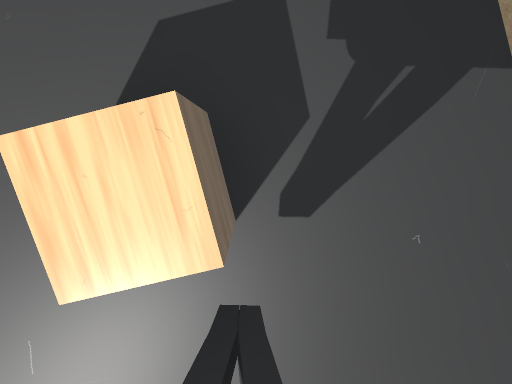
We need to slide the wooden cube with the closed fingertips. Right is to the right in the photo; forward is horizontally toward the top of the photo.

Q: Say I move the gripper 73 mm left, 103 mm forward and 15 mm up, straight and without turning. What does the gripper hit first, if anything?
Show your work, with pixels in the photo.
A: Path of the gripper's tip: (239, 317) to (17, 62)
Height above the table: 46 mm to 61 mm
After 27 mm, a finger hits the wooden cube at (181, 262).
Answer: The wooden cube

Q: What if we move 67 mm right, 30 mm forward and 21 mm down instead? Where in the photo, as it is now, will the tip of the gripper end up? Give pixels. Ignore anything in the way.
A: (374, 237)

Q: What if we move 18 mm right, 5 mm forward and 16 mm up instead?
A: (282, 329)

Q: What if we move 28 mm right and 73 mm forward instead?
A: (308, 153)

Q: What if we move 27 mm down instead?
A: (242, 286)
